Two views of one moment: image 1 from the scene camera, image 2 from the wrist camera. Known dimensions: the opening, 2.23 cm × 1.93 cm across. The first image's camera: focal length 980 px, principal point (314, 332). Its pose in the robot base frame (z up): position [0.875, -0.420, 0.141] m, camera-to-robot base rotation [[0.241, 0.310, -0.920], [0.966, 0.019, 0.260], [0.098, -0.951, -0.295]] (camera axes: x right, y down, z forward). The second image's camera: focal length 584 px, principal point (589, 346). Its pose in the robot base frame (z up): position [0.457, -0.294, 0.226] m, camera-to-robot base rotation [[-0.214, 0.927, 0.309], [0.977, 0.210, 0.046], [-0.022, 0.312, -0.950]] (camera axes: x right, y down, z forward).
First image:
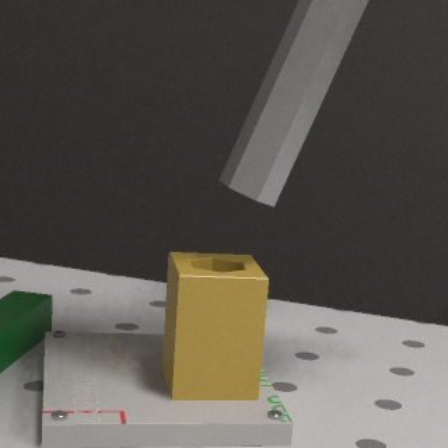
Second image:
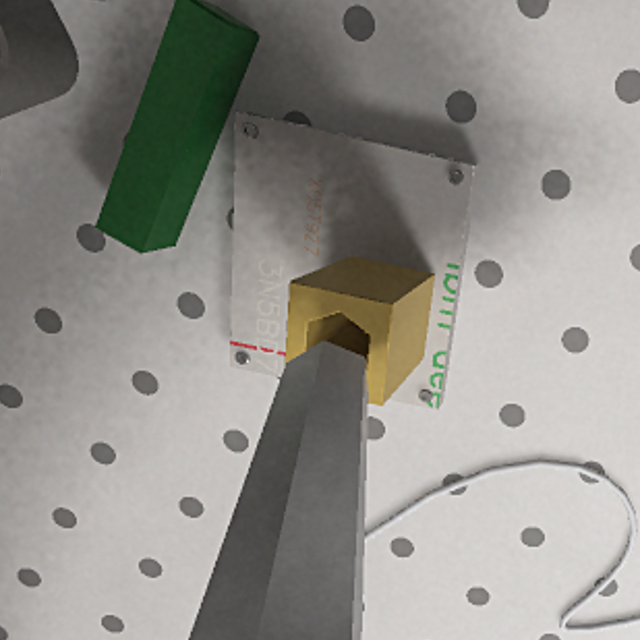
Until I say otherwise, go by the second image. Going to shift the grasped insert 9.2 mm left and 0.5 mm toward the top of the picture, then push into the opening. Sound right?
Not yet. Tilt the grasped insert's tail end 20 degrees left and 4 degrees toward the top of the picture, pivoting on its tip. Roll it 10 degrees clockwise, as seen from its tail end. Then make that move, and push it straight in.
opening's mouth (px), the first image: (217, 264)
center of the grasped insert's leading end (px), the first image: (246, 193)
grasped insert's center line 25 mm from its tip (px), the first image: (275, 129)
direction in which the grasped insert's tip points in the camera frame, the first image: [-0.42, 0.89, 0.18]
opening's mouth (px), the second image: (336, 346)
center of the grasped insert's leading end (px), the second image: (328, 378)
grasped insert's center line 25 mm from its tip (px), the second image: (320, 423)
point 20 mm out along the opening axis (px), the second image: (305, 368)
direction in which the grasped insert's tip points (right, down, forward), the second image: [-0.32, -0.36, 0.88]
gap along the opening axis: 26.3 mm
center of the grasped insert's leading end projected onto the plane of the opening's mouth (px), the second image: (366, 347)
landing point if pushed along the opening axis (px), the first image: (241, 264)

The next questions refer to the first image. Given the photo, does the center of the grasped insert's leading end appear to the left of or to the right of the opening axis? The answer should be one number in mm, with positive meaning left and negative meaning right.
-8.7
